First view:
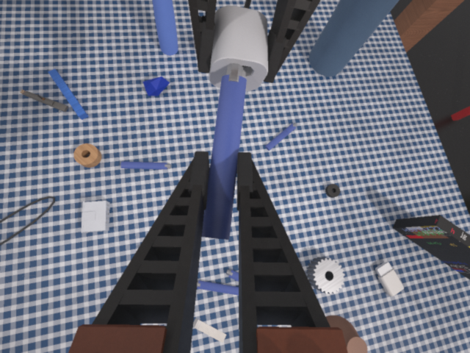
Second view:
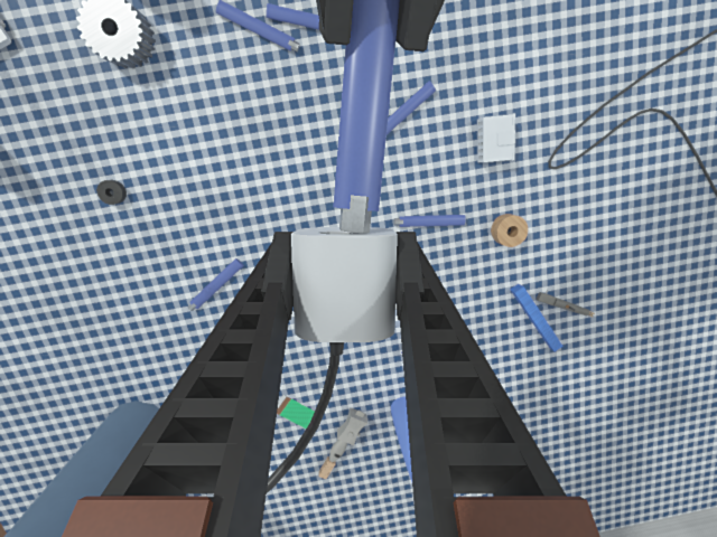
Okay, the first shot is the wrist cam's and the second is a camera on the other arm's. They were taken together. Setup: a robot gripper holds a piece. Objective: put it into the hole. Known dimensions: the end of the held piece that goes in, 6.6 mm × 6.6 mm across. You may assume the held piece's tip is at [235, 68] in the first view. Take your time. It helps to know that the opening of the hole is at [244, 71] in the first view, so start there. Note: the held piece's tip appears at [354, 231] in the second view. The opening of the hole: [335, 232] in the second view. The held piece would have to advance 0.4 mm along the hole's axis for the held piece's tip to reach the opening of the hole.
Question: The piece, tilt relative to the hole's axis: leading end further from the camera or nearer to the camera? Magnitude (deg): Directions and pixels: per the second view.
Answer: 0°
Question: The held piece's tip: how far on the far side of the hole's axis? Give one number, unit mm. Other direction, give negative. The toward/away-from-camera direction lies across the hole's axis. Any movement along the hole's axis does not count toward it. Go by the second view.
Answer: -2
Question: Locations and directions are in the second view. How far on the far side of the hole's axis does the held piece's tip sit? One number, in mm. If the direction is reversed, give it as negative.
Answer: -2
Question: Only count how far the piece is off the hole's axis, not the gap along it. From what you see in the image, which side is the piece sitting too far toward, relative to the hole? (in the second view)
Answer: The right
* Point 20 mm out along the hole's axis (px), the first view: [243, 114]
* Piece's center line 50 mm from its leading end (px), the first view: [221, 184]
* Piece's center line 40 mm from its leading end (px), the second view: [371, 41]
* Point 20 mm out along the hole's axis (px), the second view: [334, 143]
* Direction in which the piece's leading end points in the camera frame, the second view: [-0.09, 0.98, 0.18]
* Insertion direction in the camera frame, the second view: [0.00, 0.98, 0.19]
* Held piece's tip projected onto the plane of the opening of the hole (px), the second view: [354, 233]
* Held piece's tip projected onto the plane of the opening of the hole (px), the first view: [235, 67]
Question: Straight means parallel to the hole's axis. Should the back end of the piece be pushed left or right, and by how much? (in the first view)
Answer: Right, 5°
